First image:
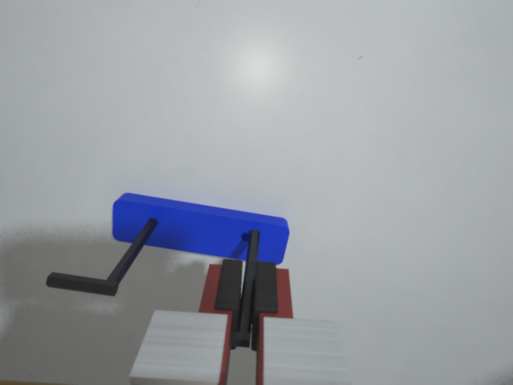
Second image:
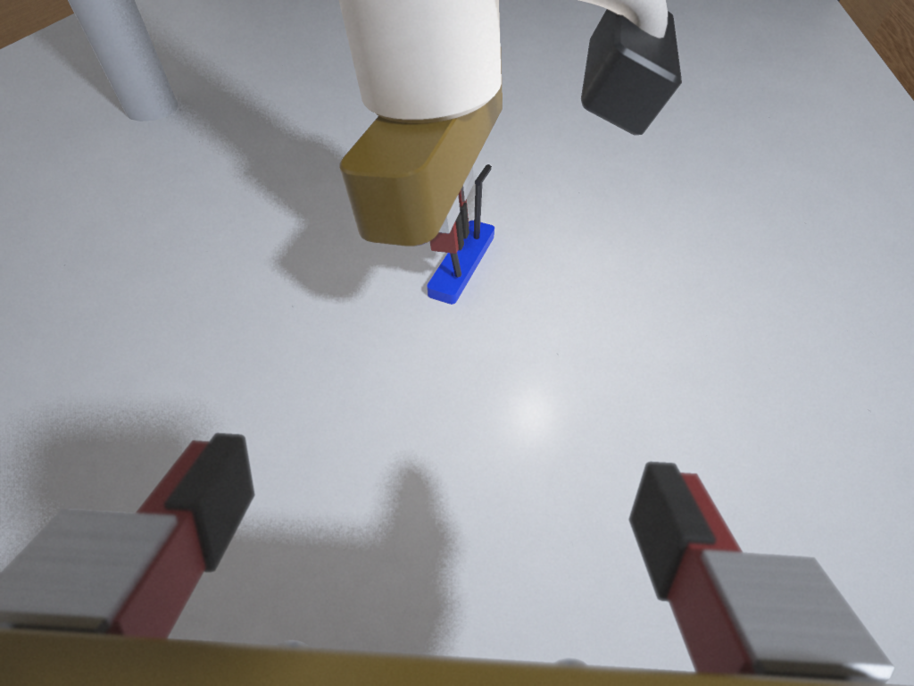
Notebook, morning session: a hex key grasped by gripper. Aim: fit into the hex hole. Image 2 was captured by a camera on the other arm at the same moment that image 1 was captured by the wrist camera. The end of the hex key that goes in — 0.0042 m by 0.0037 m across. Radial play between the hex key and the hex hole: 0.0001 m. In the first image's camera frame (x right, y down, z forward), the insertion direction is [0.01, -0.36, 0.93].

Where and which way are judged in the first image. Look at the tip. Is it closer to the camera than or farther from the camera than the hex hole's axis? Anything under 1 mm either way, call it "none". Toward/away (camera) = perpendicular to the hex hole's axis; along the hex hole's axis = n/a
Closer

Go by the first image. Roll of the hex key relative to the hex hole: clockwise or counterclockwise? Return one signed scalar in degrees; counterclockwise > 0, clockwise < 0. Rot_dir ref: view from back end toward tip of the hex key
6.2

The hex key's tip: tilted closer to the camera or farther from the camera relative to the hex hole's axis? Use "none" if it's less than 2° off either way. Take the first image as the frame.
Closer

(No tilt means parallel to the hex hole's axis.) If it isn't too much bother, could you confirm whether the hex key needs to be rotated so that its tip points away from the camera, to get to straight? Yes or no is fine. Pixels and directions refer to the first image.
Yes
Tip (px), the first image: [255, 232]
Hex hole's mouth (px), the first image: [245, 237]
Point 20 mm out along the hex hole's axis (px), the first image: [243, 264]
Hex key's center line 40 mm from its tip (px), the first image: [245, 318]
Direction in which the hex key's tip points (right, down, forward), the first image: [0.07, -0.54, 0.84]
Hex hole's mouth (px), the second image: [453, 273]
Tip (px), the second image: [458, 275]
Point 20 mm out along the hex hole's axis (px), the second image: [453, 248]
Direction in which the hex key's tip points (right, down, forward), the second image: [0.18, 0.70, 0.69]
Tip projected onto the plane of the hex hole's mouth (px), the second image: [458, 279]
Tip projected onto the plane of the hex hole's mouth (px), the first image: [255, 229]

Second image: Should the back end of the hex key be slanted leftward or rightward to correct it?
It should be slanted rightward.

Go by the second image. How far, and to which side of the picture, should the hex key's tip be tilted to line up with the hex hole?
10.4° to the left
